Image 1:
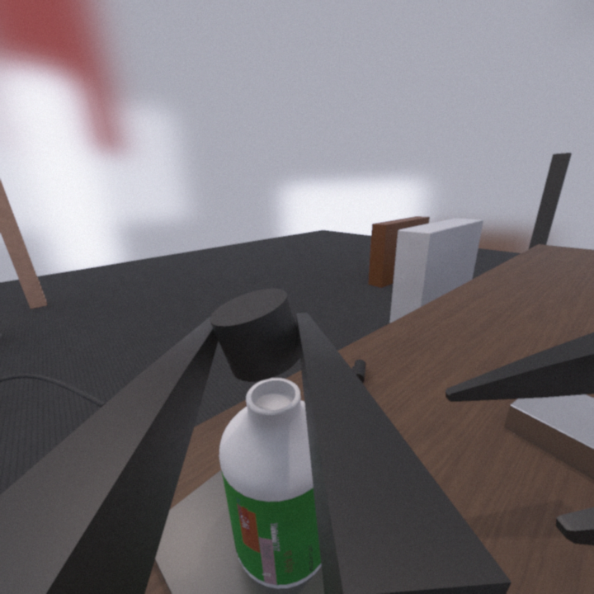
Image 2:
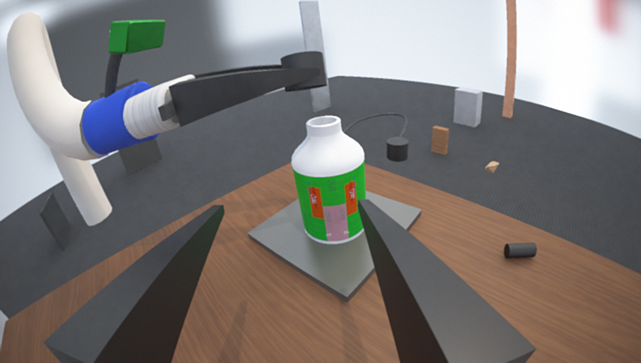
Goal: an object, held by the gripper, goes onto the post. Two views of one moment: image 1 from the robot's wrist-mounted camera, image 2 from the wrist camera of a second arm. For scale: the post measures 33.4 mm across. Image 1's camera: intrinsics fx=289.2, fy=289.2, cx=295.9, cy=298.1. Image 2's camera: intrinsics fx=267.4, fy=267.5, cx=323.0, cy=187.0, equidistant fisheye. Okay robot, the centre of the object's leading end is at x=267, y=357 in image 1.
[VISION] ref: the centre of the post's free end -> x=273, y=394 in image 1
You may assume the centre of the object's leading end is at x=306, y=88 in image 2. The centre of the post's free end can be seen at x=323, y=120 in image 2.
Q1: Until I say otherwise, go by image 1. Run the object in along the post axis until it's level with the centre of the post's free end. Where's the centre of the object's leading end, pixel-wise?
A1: x=271, y=407

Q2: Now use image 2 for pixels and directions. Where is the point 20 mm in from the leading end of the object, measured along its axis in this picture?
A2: x=303, y=67

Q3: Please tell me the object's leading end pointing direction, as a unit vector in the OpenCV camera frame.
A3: [0.14, 0.94, 0.30]

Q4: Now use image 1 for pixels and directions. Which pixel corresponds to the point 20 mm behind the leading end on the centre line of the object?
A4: x=255, y=325

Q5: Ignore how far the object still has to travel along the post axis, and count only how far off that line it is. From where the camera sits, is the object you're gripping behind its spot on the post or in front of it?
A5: In front

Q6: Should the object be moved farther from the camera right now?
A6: Yes

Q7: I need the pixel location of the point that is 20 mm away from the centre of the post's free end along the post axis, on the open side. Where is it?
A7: x=271, y=366

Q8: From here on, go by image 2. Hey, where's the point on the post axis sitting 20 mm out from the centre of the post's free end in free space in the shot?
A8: x=320, y=101

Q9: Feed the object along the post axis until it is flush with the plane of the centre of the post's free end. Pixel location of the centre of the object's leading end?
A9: x=311, y=122
